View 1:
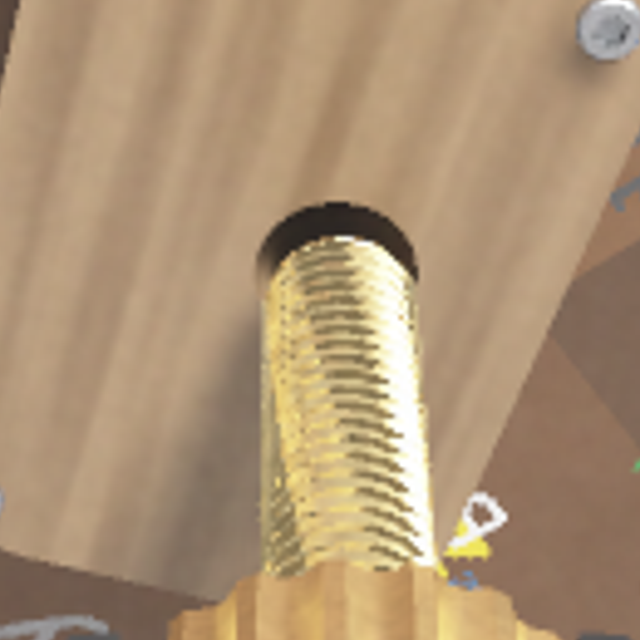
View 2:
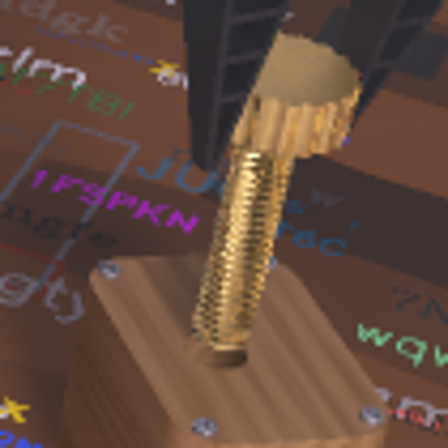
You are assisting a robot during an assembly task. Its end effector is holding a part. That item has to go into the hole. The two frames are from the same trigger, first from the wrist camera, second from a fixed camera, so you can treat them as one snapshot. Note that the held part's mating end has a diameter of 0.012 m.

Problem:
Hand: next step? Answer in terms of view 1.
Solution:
It's lined up and straight, so guide it straight in.
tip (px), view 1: (340, 300)
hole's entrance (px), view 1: (335, 275)
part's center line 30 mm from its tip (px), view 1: (347, 542)
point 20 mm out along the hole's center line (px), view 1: (339, 423)
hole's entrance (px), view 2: (216, 351)
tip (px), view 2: (219, 335)
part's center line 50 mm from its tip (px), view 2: (273, 115)
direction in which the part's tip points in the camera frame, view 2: [-0.12, 0.77, 0.63]
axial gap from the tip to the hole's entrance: 4.0 mm
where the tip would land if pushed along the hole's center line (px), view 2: (215, 352)
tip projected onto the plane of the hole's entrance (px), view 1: (339, 273)
